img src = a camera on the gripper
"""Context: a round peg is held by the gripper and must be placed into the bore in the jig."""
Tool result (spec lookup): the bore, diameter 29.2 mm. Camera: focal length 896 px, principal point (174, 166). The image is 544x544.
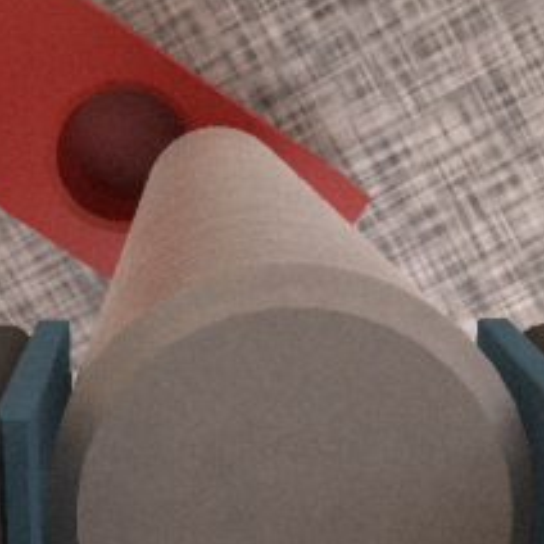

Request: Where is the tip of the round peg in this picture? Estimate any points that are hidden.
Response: (217, 197)
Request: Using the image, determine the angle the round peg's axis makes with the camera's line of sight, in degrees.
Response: 8
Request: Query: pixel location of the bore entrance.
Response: (122, 157)
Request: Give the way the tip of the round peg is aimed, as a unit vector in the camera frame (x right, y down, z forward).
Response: [0.01, -0.11, 0.99]
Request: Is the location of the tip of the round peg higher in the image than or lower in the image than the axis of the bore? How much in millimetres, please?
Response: 6.6 mm lower
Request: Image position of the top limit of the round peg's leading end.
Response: (217, 136)
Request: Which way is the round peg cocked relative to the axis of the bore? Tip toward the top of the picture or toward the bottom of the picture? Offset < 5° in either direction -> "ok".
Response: ok
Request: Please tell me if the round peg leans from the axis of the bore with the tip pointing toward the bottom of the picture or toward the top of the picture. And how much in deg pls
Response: 2° down
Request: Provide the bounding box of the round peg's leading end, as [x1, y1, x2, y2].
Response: [156, 136, 278, 257]
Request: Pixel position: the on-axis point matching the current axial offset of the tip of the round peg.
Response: (118, 164)
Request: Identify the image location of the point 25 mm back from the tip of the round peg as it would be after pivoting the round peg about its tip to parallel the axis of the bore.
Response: (221, 223)
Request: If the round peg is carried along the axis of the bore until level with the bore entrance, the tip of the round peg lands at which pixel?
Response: (215, 187)
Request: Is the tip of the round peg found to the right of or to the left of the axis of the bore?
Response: Right
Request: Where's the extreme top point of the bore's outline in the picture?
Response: (122, 88)
